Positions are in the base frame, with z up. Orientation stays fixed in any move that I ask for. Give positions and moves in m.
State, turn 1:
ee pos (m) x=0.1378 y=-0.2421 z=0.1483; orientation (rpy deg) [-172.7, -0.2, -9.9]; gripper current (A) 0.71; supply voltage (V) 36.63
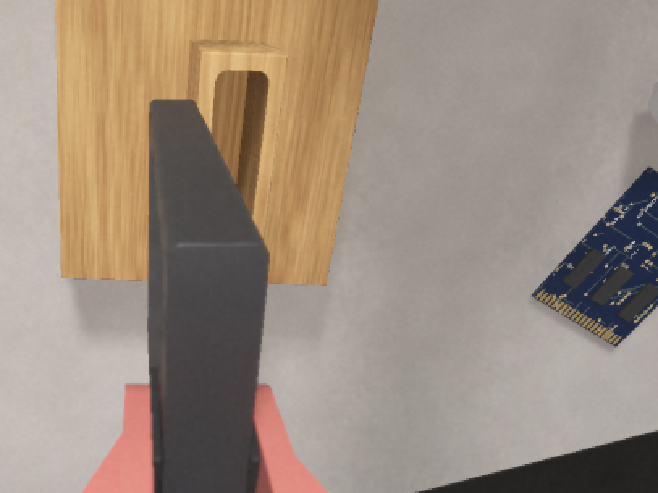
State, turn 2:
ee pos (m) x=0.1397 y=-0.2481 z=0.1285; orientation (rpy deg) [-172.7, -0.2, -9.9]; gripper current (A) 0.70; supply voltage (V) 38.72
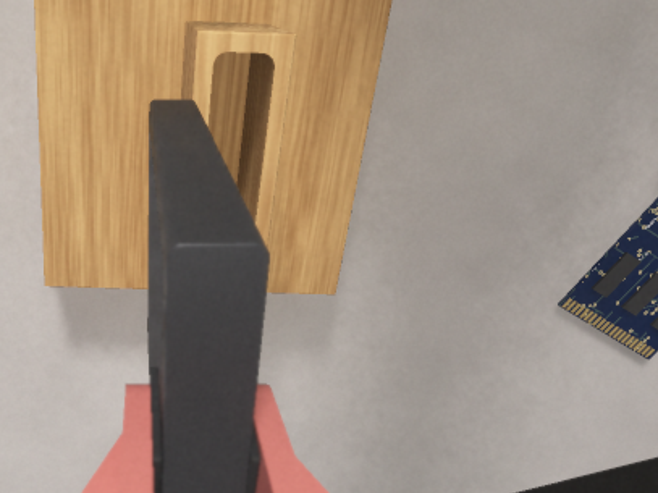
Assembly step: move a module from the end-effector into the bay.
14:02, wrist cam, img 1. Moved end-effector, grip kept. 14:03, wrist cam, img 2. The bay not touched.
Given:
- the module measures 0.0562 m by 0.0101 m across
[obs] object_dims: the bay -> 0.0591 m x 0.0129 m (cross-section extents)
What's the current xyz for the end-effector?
x=0.1397 y=-0.2481 z=0.1285
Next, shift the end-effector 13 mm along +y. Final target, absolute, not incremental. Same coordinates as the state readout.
x=0.1397 y=-0.2351 z=0.1285
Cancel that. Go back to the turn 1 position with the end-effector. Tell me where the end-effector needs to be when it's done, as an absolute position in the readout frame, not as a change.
x=0.1378 y=-0.2421 z=0.1483
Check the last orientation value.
[-172.7, -0.2, -9.9]
